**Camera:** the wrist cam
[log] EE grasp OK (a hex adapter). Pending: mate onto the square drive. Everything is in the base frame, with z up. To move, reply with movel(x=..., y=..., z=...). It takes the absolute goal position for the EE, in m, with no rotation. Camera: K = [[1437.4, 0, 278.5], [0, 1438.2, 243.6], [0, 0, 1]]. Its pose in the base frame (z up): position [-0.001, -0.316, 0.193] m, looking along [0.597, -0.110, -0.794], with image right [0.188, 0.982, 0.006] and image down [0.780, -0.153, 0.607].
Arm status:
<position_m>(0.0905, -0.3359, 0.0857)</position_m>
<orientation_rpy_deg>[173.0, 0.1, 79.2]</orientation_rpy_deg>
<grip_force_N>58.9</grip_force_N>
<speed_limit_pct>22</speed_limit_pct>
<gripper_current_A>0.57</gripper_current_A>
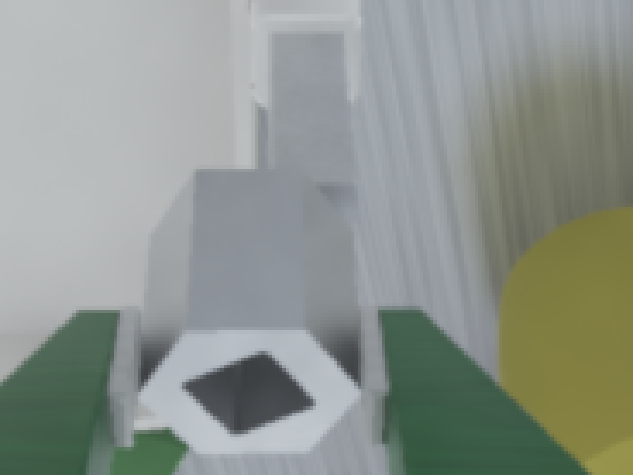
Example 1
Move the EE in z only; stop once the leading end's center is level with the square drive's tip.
movel(x=0.0905, y=-0.3359, z=0.0821)

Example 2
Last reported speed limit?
22%
